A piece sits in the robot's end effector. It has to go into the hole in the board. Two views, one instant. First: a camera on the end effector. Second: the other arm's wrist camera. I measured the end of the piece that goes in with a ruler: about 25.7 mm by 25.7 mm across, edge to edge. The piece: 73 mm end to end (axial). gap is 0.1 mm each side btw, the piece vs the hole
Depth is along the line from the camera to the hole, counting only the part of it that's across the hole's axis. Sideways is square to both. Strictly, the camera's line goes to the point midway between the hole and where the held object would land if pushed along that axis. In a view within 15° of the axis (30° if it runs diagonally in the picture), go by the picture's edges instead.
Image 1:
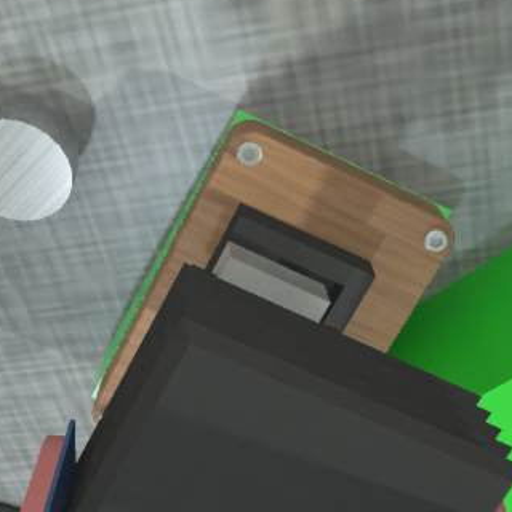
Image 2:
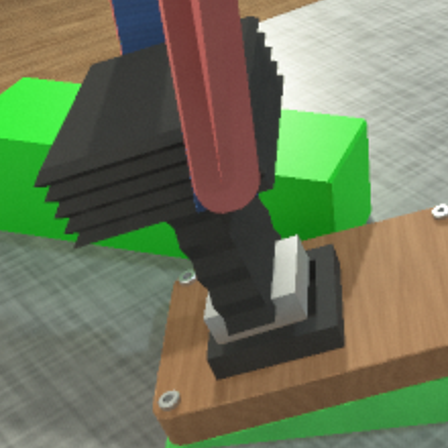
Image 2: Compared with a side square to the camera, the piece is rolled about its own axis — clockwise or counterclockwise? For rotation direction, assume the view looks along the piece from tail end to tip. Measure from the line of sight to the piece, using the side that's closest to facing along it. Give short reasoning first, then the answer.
Across its tip, its midline runs from (225, 314) to (307, 290)
Square to the camera, that would run from (226, 323) to (305, 282)
So it's rolled about 20° clockwise
Answer: Clockwise
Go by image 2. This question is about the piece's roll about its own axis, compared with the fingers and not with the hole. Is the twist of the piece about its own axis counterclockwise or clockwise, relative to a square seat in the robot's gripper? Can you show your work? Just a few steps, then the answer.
Across its tip, its midline runs from (225, 314) to (307, 290)
Square in the fingers, that would run from (227, 324) to (304, 281)
So it's rolled about 22° clockwise
Answer: Clockwise
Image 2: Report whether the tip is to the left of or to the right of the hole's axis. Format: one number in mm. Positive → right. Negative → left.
-2.2
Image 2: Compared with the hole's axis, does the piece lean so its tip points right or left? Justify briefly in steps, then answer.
Tip at (266, 302)
50 mm back along its center line: (193, 162)
If it were straight, that would be at (205, 161)
The difference has a component of 11.1 px left
At about 4.04 px/mm, that's 11.1 / 4.04 = 2.7 mm
Its tail end leans asin(2.7 / 50) = 3° that way, so its tip points right
Answer: Right
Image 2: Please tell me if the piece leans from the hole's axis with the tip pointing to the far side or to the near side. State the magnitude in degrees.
2 degrees to the near side
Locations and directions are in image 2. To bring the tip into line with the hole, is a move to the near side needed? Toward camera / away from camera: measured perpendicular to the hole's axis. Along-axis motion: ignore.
No
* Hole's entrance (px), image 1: (274, 308)
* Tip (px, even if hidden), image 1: (251, 305)
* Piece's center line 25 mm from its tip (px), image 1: (259, 360)
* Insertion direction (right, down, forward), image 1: [-0.02, -0.28, 0.96]
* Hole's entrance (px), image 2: (273, 298)
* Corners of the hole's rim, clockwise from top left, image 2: (232, 280), (315, 259), (316, 316), (227, 340)
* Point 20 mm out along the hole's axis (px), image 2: (251, 246)
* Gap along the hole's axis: 4.4 mm
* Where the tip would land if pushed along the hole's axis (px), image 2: (271, 313)
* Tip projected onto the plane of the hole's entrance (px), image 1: (251, 296)
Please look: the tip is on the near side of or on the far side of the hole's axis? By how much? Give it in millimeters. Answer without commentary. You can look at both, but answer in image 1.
3.6 mm to the near side
